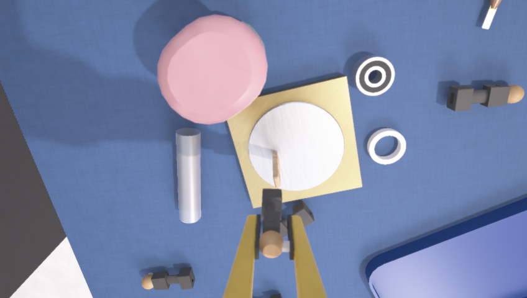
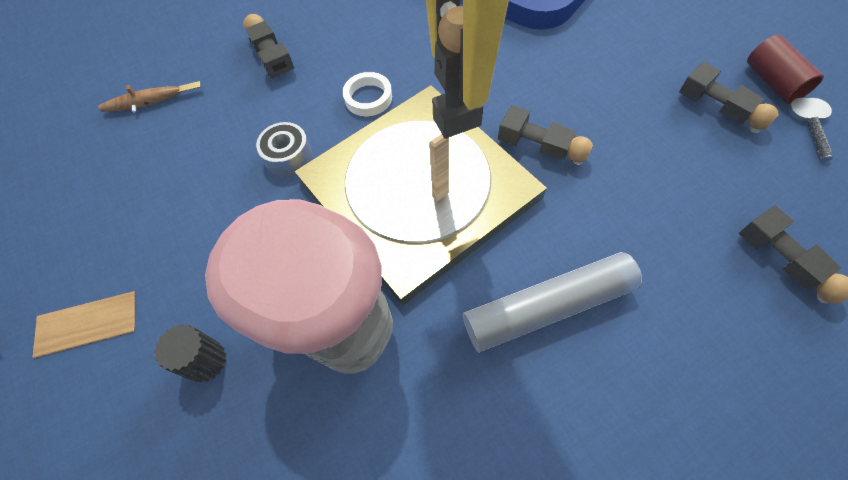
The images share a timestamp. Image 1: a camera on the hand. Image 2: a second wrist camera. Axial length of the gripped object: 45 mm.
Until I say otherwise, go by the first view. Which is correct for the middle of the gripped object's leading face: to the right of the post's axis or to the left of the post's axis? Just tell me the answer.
Left

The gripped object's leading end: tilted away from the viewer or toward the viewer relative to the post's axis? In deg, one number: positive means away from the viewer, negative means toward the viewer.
0

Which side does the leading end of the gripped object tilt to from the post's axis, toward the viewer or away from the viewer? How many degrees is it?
0°

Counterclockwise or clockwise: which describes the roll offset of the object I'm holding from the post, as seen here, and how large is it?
Clockwise, 16°.

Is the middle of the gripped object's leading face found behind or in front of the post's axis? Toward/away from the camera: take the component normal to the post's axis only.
Behind
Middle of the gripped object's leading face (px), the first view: (271, 199)
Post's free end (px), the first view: (276, 182)
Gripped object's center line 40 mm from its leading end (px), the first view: (271, 244)
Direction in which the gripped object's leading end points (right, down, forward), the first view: [0.02, -0.38, 0.92]
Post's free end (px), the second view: (438, 138)
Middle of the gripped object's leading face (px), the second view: (457, 121)
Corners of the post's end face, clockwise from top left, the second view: (431, 140), (443, 133), (446, 136), (434, 143)
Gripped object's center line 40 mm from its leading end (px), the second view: (459, 30)
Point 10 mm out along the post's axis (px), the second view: (438, 120)
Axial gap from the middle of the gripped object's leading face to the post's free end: 9.4 mm
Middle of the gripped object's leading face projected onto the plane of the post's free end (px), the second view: (456, 138)
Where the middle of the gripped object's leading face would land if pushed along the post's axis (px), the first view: (271, 191)

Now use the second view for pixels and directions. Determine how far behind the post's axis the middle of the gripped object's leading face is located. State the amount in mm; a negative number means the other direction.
-0.1
